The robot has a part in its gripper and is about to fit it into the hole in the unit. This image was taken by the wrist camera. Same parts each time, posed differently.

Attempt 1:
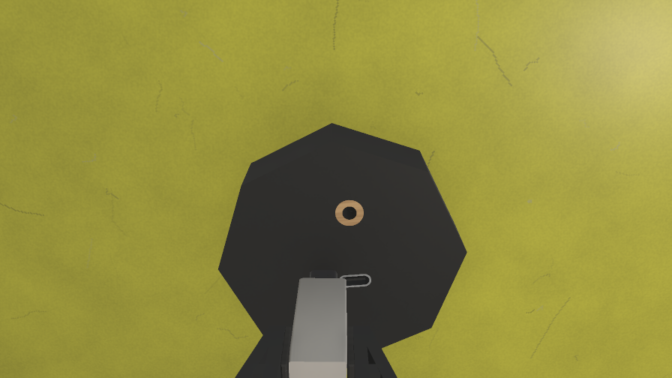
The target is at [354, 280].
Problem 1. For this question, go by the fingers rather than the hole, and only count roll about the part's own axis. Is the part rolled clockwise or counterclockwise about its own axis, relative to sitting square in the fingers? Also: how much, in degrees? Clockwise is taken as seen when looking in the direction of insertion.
0.0°
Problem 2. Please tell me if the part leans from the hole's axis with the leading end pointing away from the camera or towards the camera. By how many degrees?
away, 2.0°
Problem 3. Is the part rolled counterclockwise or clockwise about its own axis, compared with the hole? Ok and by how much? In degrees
clockwise, 4.6°
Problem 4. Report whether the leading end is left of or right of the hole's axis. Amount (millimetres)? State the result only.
left, 9.7 mm
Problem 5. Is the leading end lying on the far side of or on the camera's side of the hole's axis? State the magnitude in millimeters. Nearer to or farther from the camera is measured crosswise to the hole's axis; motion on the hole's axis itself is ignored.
camera's side, 2.8 mm
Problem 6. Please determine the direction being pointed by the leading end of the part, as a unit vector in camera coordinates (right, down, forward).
[0.00, -0.35, 0.94]

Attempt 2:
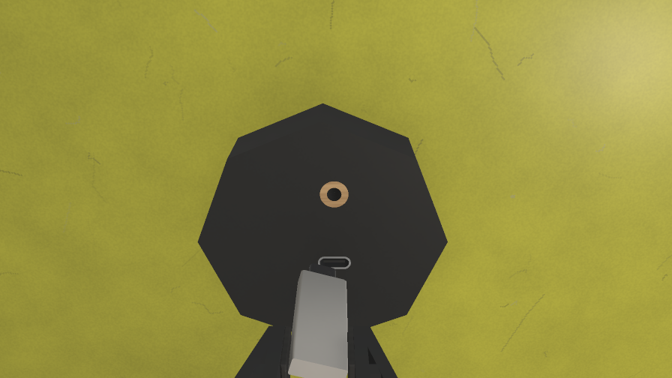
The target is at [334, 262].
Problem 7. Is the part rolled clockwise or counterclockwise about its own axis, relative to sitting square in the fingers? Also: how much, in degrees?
clockwise, 16.1°
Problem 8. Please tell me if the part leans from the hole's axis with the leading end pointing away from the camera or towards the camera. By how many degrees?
away, 0.3°
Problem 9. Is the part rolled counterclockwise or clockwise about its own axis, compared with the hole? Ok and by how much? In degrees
clockwise, 16.1°
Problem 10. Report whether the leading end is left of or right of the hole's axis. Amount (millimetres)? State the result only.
left, 3.5 mm
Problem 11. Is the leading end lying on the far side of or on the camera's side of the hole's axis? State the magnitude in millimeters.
far side, 0.8 mm
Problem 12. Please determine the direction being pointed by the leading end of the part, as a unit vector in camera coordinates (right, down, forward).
[0.00, -0.40, 0.92]

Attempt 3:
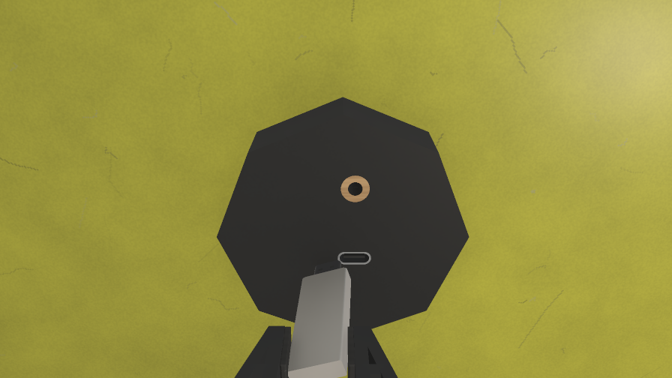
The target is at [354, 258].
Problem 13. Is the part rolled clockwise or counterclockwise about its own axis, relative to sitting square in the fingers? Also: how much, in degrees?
counterclockwise, 18.0°
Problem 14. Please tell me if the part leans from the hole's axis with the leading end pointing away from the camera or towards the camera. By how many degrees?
towards, 1.4°
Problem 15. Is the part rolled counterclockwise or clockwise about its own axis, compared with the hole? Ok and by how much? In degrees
counterclockwise, 17.9°
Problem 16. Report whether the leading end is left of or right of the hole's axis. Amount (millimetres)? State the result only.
left, 8.1 mm
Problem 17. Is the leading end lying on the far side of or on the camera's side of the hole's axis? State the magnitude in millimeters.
far side, 1.6 mm
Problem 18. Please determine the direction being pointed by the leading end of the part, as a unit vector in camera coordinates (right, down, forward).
[0.04, -0.43, 0.90]

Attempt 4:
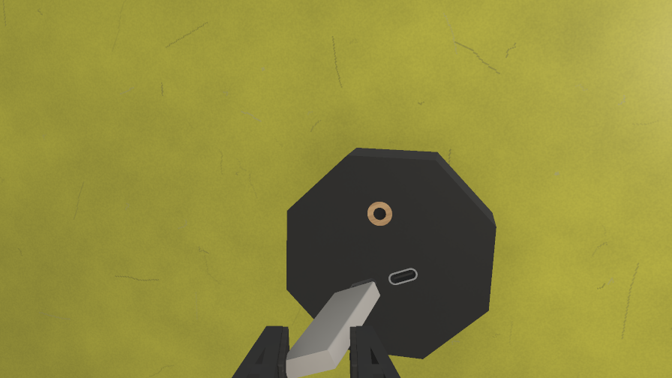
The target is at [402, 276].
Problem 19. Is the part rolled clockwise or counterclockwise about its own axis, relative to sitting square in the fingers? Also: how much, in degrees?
counterclockwise, 25.4°
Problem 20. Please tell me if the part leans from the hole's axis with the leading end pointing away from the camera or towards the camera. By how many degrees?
towards, 5.6°
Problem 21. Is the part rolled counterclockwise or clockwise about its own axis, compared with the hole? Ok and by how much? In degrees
counterclockwise, 3.4°
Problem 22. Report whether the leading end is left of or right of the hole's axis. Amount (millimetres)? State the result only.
left, 11.1 mm
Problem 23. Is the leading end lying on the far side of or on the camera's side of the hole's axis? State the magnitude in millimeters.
camera's side, 1.7 mm
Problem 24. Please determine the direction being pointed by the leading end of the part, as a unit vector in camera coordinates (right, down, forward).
[0.33, -0.26, 0.91]

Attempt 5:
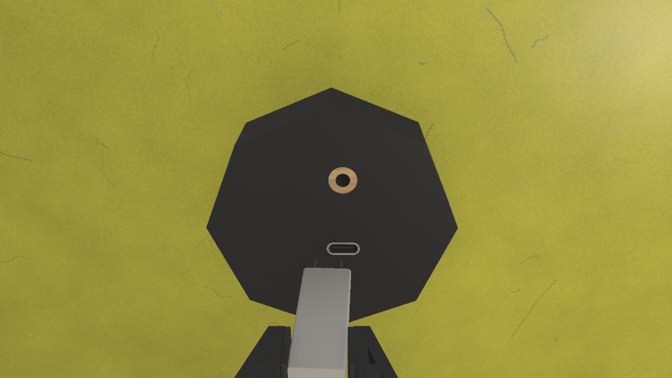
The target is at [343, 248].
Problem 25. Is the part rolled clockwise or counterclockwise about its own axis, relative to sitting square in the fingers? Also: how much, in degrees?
counterclockwise, 0.1°
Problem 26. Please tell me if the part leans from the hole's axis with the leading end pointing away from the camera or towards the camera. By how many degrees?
towards, 2.8°
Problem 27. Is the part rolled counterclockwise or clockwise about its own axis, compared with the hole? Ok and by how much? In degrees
clockwise, 0.5°
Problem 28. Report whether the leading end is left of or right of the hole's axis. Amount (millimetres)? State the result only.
left, 4.2 mm
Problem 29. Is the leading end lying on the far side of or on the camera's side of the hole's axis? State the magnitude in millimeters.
far side, 2.1 mm
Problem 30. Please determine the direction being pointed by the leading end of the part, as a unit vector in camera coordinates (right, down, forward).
[0.05, -0.48, 0.88]

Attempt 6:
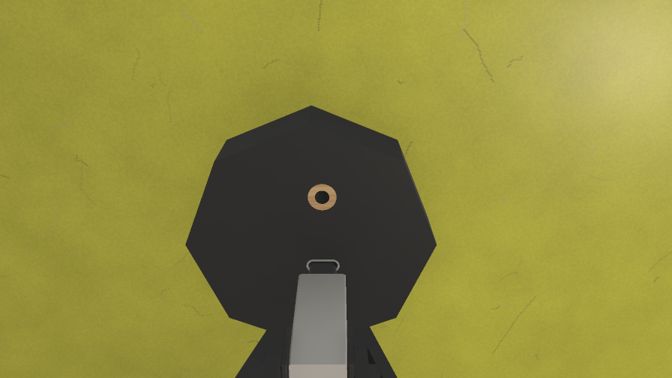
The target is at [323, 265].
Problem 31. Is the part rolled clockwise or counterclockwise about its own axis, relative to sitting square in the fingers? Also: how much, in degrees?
0.0°
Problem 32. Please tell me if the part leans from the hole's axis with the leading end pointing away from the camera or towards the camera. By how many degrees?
0.0°
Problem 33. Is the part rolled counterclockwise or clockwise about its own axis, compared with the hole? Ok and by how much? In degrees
0.0°
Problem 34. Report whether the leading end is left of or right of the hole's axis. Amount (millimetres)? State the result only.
0.0 mm
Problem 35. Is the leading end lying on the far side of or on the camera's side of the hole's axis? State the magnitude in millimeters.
0.0 mm
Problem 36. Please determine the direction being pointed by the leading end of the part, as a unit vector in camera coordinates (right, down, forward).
[0.00, -0.41, 0.91]

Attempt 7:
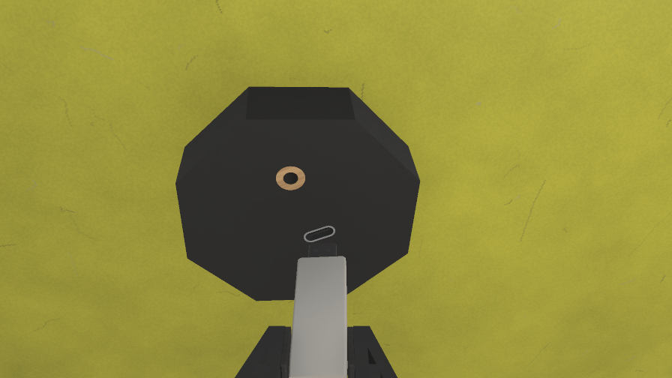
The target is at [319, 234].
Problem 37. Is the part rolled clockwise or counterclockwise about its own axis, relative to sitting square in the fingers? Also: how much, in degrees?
counterclockwise, 3.5°
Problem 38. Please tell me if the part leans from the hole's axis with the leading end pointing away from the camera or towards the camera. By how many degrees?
towards, 1.2°
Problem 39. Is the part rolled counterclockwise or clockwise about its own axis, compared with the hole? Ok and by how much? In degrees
clockwise, 16.1°
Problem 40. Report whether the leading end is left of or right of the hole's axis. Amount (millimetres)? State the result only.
right, 0.7 mm
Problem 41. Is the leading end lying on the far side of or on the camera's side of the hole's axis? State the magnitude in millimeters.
camera's side, 2.0 mm
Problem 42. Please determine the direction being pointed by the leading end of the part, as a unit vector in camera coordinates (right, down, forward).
[0.00, -0.62, 0.78]

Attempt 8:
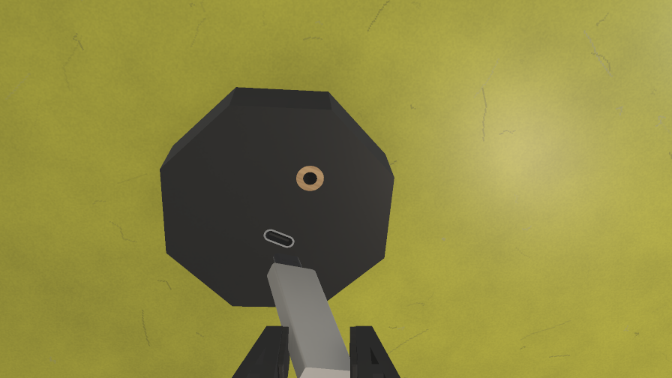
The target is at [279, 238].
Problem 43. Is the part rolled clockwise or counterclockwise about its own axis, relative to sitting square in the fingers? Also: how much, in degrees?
clockwise, 25.2°
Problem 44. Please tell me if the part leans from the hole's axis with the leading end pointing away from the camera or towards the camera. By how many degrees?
towards, 5.4°
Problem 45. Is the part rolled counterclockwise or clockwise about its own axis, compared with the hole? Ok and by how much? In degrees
counterclockwise, 2.5°
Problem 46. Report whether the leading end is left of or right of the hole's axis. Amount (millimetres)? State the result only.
right, 2.4 mm
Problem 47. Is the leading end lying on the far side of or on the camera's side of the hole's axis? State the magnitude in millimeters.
camera's side, 0.6 mm
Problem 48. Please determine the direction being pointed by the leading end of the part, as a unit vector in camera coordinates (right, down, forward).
[-0.29, -0.51, 0.81]
